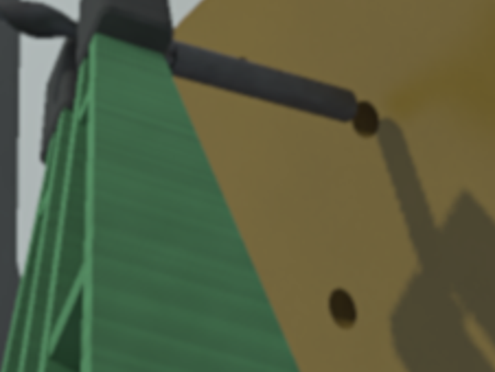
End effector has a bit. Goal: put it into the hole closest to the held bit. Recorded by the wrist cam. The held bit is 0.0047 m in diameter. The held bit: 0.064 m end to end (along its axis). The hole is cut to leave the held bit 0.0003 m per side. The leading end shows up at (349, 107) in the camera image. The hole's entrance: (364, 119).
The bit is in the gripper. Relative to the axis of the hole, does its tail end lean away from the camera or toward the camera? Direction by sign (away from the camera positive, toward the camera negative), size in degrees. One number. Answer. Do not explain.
14.3
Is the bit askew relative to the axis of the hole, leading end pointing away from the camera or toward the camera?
Toward
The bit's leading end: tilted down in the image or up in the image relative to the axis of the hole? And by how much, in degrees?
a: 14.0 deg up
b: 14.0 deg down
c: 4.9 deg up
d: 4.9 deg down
b
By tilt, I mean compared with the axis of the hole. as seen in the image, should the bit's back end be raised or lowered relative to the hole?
it should be lowered.
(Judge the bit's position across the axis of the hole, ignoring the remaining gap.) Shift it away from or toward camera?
Away
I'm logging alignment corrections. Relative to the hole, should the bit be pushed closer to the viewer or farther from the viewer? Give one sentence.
It should be pushed farther from the viewer.
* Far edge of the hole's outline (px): (350, 119)
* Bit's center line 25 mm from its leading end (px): (192, 63)
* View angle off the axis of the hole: 41.0 deg
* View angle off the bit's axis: 57.3 deg
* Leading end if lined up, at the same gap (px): (340, 119)
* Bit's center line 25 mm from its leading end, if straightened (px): (215, 109)
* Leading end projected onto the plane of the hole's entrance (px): (374, 106)
